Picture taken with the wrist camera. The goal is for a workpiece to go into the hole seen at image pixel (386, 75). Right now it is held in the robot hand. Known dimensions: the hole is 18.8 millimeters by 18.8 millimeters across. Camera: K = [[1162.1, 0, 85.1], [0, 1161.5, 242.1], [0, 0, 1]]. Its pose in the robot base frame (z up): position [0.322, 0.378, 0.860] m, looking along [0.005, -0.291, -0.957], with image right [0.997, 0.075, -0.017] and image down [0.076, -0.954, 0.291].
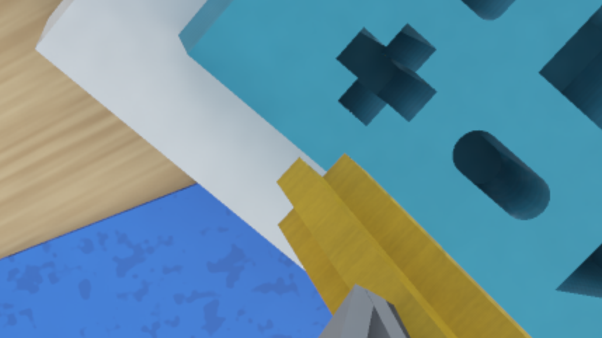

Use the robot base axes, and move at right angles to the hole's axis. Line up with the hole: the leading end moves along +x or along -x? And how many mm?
+x, 12.4 mm

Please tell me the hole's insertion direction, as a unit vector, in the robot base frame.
[0.00, 0.00, -1.00]

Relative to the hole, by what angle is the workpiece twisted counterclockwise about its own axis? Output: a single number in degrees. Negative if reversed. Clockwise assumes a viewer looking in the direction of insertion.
-1

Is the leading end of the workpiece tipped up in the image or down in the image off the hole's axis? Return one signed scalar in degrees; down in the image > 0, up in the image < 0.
-1

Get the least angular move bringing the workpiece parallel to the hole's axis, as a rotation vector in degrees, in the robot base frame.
[-1, -3, 0]

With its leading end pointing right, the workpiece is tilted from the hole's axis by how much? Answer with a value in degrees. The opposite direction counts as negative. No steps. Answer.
-2

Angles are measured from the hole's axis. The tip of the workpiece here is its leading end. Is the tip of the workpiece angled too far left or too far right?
Too far left

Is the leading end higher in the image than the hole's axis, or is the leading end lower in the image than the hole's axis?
lower

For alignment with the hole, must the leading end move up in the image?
yes

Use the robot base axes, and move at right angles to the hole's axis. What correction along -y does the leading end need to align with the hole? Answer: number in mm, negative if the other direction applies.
-20.2
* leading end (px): [322, 199]
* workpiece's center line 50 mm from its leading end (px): [403, 302]
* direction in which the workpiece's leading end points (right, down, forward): [-0.03, -0.32, 0.95]
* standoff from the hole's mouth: 18.0 mm
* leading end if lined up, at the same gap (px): [410, 91]
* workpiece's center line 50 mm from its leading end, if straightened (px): [388, 293]
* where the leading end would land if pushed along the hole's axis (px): [306, 175]
